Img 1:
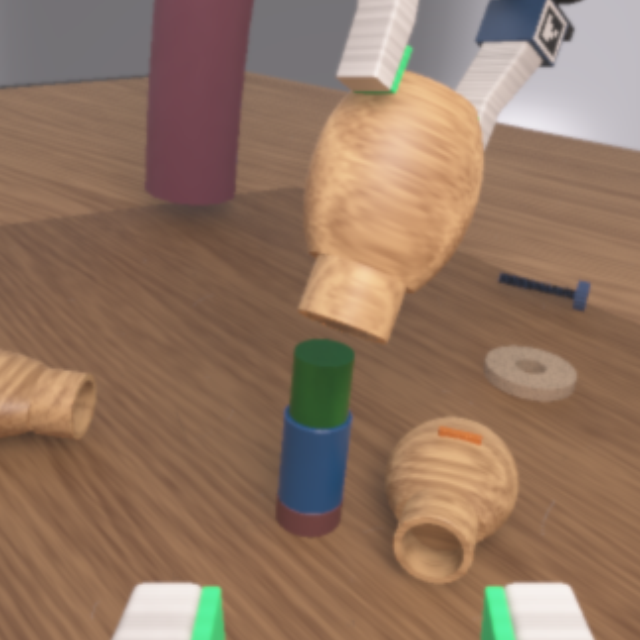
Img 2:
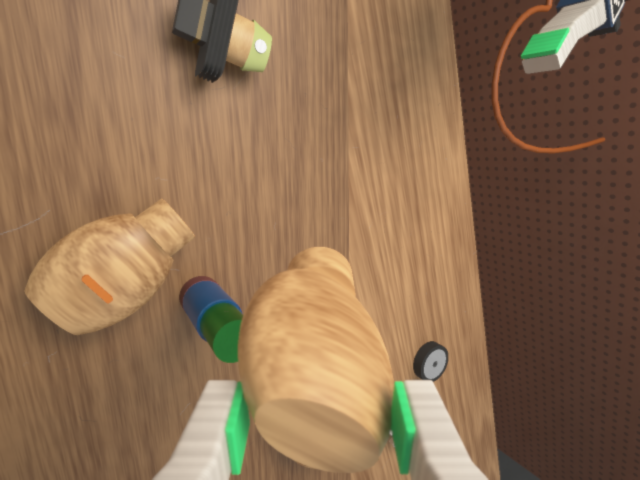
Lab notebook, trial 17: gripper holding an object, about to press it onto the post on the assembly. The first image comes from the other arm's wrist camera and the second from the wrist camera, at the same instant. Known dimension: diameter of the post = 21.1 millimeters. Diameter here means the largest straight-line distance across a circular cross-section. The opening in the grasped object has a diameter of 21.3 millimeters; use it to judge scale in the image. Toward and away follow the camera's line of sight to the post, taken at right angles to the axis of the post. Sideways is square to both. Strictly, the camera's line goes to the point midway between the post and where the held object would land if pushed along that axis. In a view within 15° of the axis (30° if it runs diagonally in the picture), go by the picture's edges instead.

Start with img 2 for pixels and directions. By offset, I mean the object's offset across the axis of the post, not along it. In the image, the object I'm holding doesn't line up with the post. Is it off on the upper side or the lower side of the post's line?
upper

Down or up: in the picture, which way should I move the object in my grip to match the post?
down

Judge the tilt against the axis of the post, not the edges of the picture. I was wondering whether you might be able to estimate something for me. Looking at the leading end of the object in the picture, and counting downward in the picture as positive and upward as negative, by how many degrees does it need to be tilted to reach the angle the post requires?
+30°

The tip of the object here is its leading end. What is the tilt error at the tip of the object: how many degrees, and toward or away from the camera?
13° away from the camera

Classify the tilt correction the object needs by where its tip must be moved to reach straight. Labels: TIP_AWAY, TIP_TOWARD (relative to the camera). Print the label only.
TIP_TOWARD
